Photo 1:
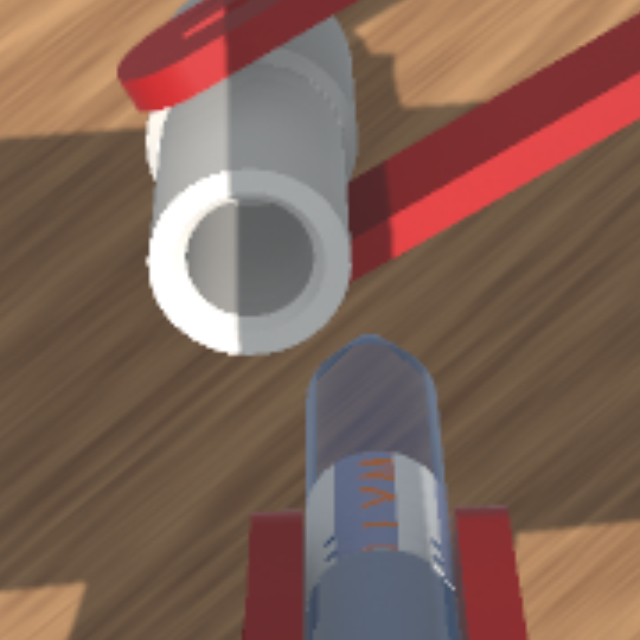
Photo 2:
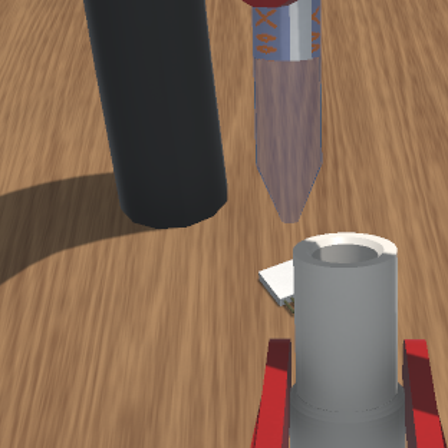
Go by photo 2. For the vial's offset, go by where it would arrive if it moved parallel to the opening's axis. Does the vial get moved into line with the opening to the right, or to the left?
right
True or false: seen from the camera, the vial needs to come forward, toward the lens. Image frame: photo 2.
False
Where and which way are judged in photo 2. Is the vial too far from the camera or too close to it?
Too close to the camera, by 7.1 mm.
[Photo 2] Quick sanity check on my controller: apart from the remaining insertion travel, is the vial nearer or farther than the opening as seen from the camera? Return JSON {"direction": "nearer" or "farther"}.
{"direction": "nearer"}
